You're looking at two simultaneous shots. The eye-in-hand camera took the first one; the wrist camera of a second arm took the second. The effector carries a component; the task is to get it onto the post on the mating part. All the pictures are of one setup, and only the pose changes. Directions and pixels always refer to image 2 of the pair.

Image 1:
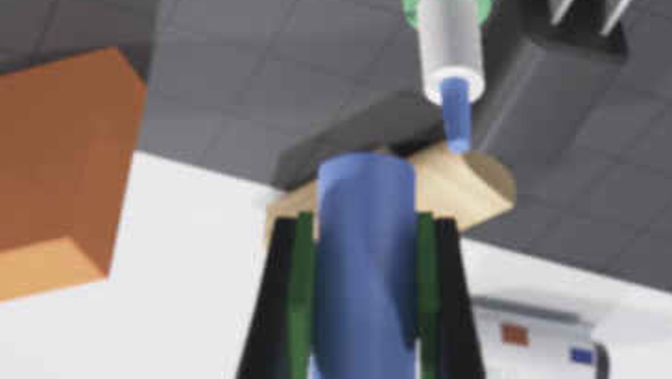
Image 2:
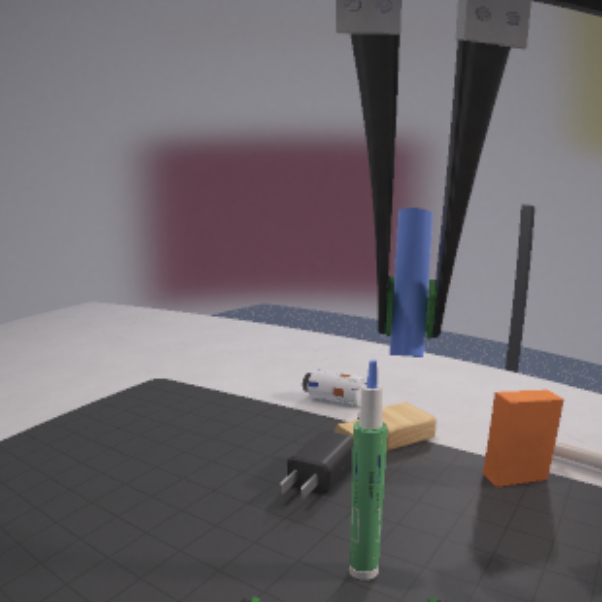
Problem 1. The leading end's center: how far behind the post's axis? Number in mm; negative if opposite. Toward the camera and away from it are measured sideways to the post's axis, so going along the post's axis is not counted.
3

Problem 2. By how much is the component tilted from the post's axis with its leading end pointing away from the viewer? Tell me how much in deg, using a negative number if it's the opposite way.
-15
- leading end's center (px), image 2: (406, 356)
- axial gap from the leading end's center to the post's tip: 2 mm

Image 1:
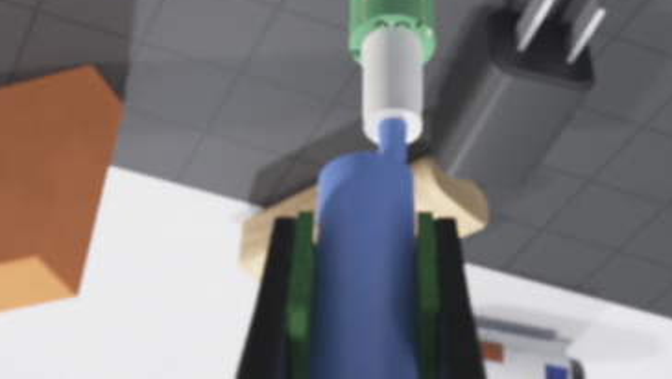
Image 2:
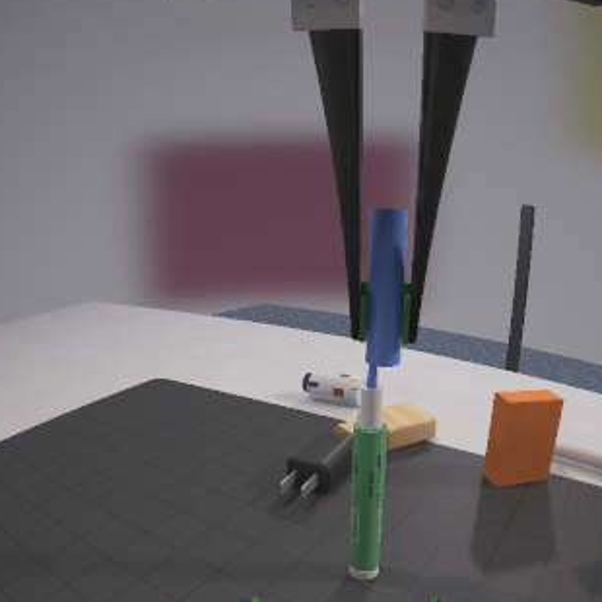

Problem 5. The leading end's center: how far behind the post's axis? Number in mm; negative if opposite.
-2

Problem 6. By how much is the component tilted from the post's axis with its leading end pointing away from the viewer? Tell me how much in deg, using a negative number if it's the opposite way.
0
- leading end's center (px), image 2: (382, 362)
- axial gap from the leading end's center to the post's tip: 0 mm

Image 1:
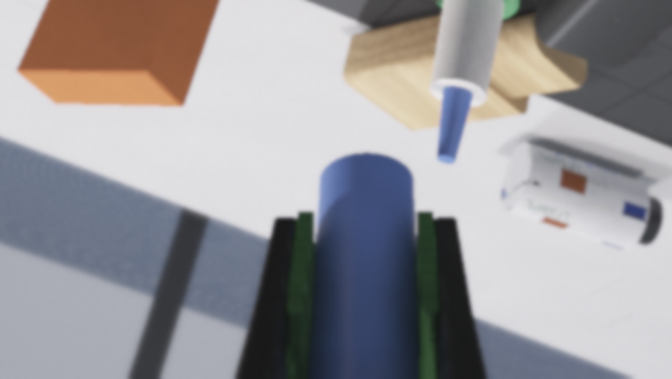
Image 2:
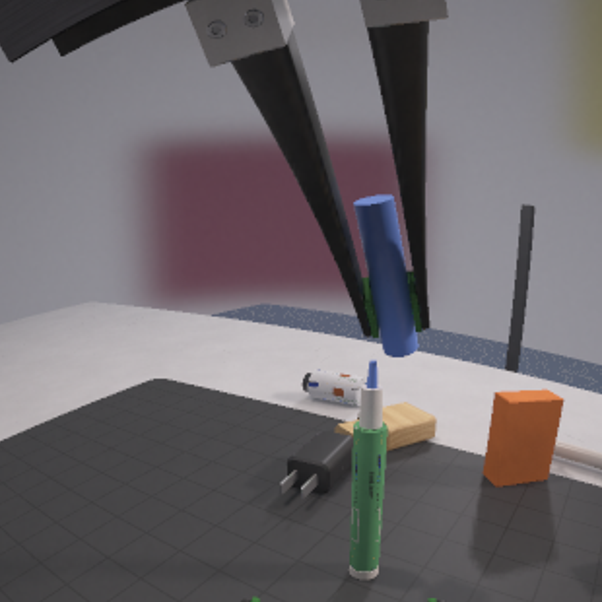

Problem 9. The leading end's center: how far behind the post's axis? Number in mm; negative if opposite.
-2

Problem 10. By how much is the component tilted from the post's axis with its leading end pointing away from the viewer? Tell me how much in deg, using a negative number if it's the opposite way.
15
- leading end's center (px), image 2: (400, 348)
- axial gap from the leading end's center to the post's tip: 6 mm

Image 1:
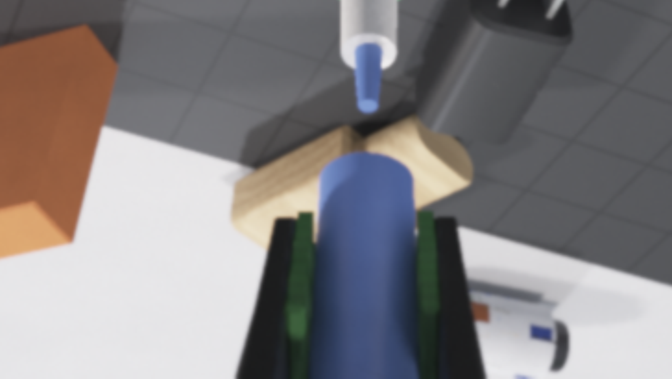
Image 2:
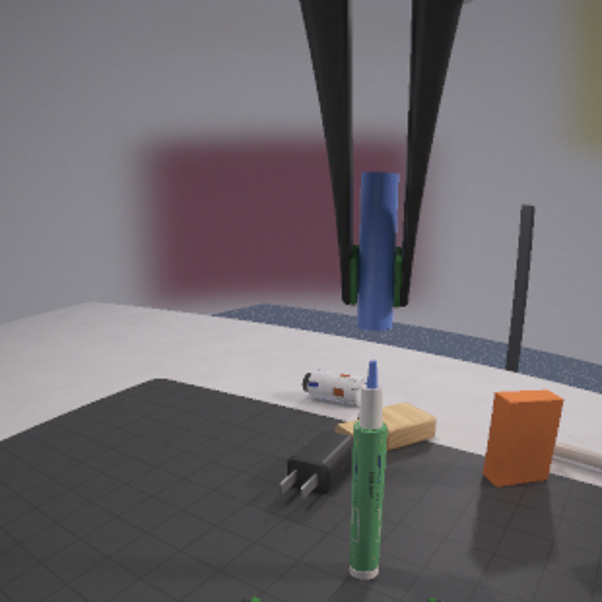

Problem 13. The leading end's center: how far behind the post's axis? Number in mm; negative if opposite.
0

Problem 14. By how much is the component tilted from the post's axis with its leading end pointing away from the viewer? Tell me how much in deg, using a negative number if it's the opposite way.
0
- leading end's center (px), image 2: (374, 327)
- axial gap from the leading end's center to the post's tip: 13 mm

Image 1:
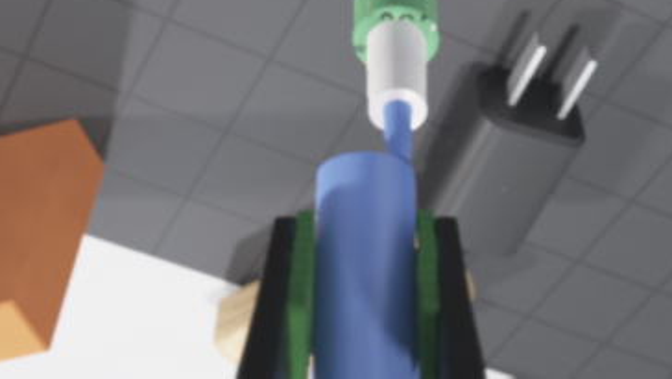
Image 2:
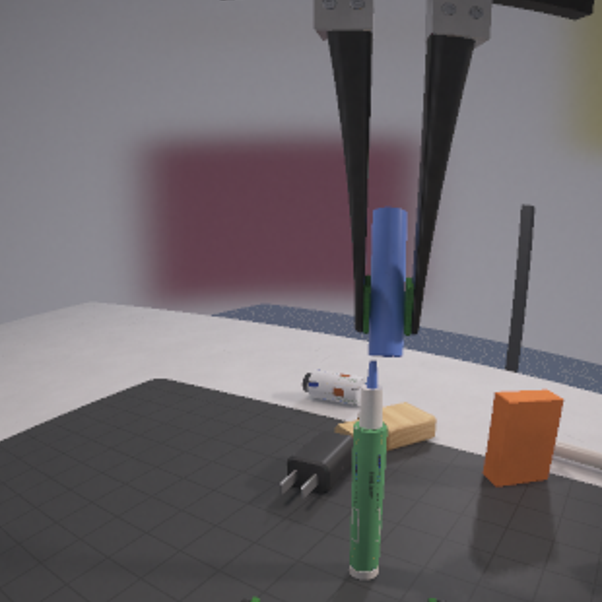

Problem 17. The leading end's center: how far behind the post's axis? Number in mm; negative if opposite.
0

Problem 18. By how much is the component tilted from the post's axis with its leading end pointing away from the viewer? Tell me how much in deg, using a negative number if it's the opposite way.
-18
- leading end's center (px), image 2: (385, 356)
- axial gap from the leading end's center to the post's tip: 2 mm

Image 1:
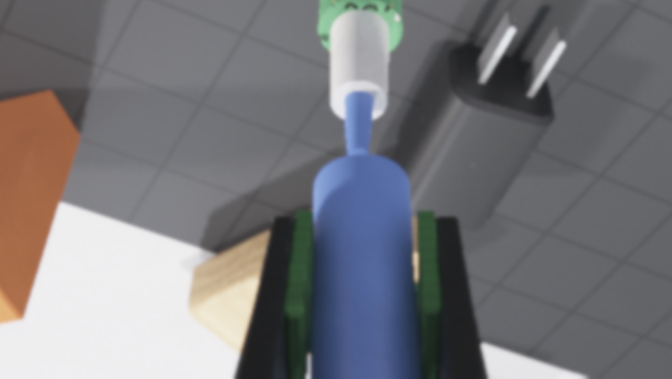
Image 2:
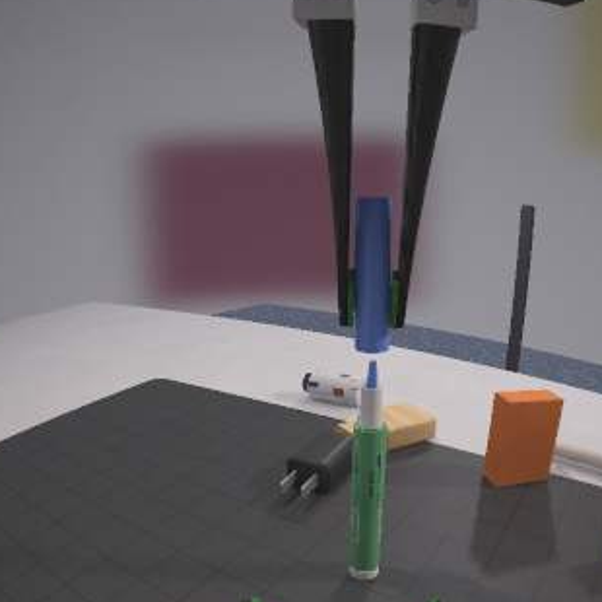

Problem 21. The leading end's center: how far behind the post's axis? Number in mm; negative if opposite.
2

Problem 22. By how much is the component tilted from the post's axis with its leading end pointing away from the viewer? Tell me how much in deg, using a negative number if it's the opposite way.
1
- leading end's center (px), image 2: (372, 348)
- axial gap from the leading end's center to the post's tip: 4 mm
